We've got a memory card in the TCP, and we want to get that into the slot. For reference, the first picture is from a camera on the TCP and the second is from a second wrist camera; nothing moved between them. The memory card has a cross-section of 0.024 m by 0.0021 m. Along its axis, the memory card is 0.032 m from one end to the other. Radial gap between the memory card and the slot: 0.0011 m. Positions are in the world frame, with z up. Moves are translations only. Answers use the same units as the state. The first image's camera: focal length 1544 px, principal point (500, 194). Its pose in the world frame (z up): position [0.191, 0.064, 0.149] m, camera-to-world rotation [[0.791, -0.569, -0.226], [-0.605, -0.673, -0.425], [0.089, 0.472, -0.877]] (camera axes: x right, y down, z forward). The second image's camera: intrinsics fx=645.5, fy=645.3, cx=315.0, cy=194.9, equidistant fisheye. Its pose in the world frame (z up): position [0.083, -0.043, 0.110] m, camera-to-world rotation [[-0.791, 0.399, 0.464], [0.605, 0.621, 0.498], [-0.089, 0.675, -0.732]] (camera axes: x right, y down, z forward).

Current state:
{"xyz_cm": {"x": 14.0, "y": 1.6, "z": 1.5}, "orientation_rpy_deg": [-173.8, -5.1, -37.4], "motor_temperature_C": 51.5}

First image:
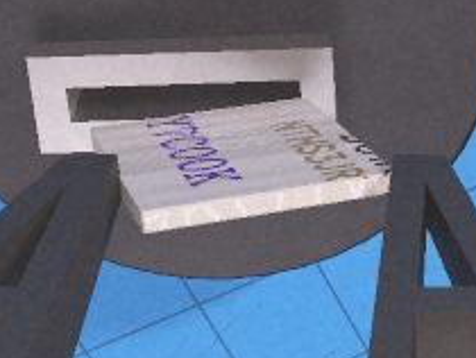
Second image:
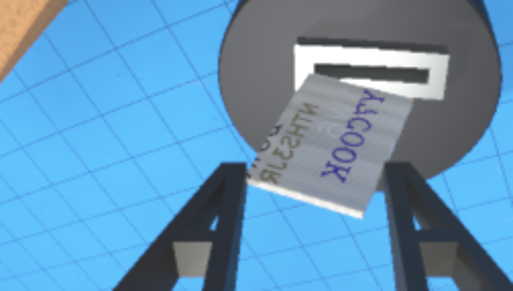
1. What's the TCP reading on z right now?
1.5
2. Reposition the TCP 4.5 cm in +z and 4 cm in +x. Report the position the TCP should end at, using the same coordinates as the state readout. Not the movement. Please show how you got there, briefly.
Now at {"x": 14.0, "y": 1.6, "z": 1.5}
Move by {"x": 4.0, "y": 0.0, "z": 4.5}
x: 14.0 + 4.0 = 18.0
y: 1.6 + 0.0 = 1.6
z: 1.5 + 4.5 = 6.0
=> {"x": 18.0, "y": 1.6, "z": 6.0}
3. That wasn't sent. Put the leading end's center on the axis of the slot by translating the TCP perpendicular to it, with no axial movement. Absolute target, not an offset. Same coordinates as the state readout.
{"x": 13.8, "y": 1.7, "z": 1.5}
